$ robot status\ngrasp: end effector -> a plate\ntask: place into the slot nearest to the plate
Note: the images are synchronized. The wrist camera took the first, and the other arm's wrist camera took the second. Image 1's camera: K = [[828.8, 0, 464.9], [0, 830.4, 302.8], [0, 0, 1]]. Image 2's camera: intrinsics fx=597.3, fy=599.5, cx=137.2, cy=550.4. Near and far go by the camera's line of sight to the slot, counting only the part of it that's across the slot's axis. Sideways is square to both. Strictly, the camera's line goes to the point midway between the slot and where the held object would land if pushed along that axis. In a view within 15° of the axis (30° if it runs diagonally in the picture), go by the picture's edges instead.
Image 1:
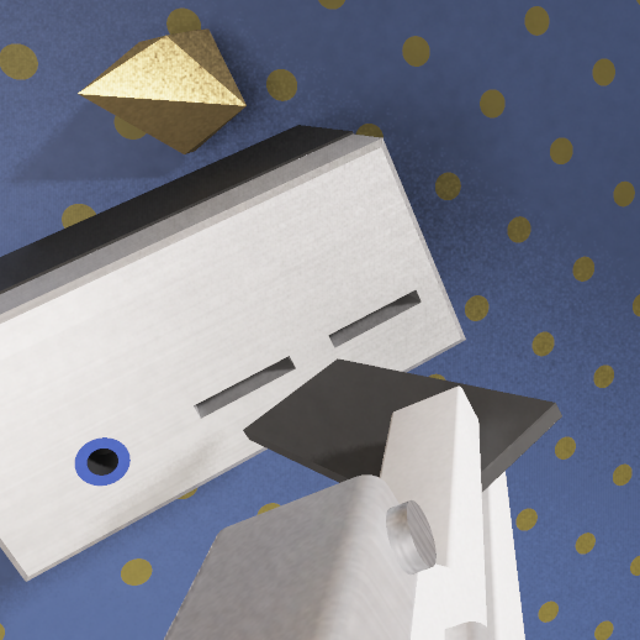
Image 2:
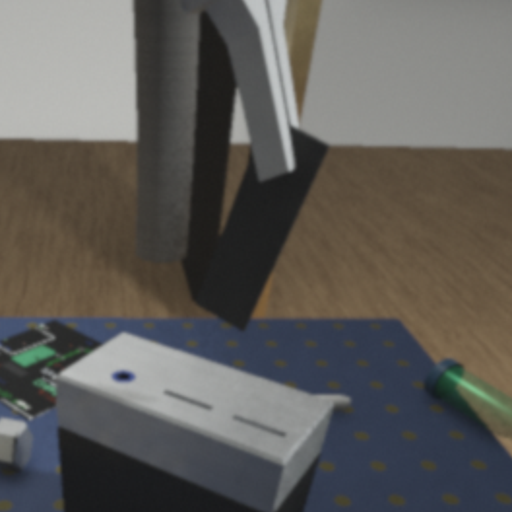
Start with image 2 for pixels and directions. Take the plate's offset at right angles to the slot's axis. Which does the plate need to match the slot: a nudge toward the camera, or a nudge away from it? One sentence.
It needs a nudge toward the camera.
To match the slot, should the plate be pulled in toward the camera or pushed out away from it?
Pulled in
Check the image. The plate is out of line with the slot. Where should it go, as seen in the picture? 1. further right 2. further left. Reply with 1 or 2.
2
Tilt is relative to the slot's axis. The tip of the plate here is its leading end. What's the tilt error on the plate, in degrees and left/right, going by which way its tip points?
15° left
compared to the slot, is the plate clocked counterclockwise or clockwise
counterclockwise
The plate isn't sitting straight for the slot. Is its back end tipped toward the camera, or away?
Toward
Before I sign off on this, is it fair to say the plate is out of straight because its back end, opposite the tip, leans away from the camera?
No
